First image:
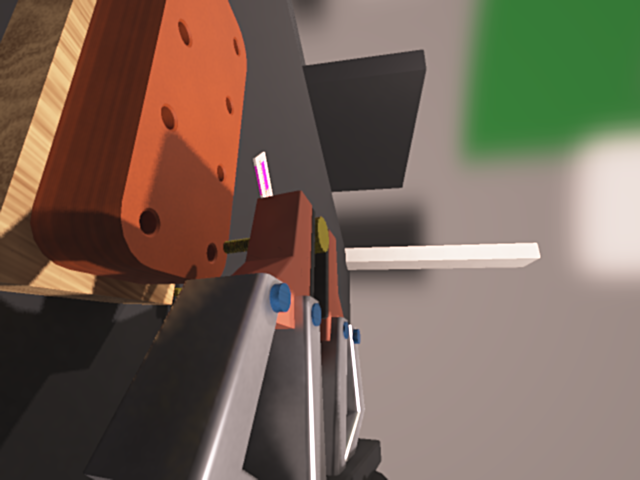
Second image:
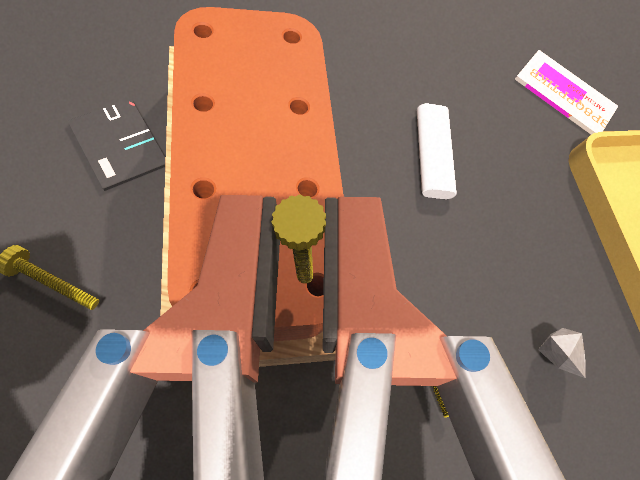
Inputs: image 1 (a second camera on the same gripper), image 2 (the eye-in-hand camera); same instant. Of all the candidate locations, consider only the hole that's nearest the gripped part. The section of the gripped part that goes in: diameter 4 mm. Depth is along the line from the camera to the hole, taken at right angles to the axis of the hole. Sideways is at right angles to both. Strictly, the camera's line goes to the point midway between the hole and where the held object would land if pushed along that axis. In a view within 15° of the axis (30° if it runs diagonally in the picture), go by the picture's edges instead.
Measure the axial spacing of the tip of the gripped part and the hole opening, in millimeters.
7 mm
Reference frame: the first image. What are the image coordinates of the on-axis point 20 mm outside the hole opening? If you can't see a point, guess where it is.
(272, 251)
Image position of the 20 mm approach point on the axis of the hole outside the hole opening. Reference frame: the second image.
(334, 258)
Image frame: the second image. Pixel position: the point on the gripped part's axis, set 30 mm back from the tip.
(299, 220)
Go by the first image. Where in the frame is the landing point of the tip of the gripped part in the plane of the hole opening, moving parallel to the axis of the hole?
(205, 248)
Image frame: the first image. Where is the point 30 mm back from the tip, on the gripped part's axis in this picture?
(320, 234)
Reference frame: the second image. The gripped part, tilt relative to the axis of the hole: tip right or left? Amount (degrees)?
right, 10°
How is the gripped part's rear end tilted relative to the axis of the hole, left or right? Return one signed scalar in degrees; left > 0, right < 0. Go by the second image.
10
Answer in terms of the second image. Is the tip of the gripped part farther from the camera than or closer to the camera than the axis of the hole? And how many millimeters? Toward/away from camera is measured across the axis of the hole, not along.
closer, 2 mm
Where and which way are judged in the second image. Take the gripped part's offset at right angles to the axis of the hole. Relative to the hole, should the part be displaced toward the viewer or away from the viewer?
Away from the viewer
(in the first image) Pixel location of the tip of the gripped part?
(226, 247)
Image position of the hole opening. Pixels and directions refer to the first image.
(212, 253)
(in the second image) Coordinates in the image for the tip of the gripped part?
(305, 276)
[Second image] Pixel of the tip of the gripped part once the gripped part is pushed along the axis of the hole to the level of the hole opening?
(301, 284)
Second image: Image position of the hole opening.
(318, 285)
